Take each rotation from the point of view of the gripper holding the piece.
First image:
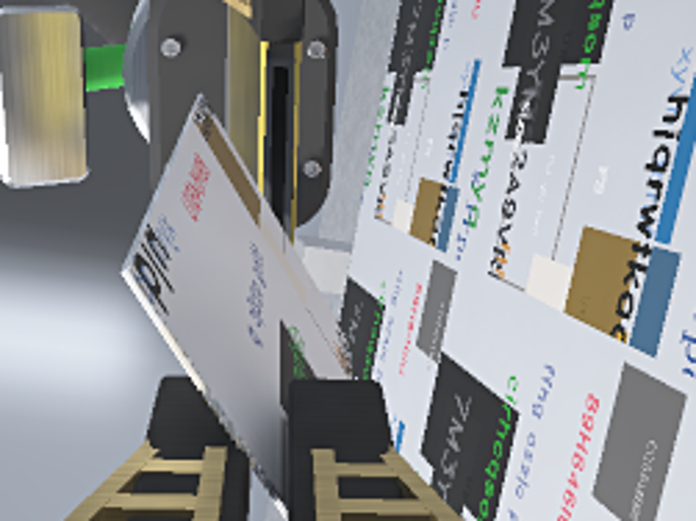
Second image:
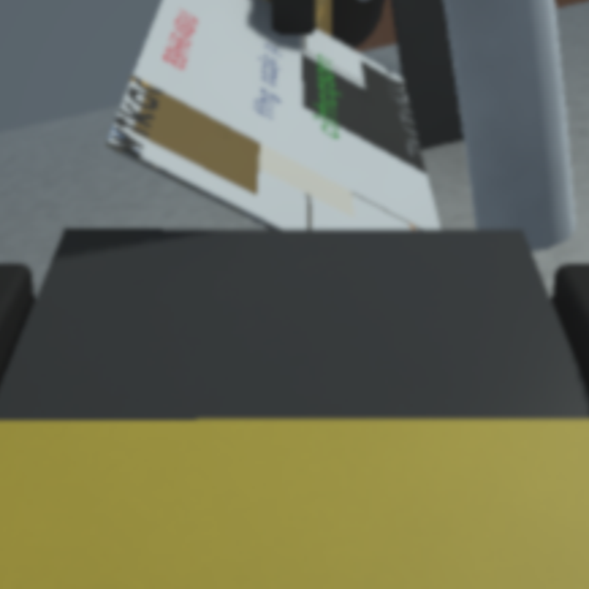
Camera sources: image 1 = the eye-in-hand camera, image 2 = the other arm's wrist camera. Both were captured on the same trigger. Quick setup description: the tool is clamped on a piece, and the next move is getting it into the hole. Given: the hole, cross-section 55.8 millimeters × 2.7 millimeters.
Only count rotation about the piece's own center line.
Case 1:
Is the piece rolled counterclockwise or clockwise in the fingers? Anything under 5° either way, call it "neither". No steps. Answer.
counterclockwise
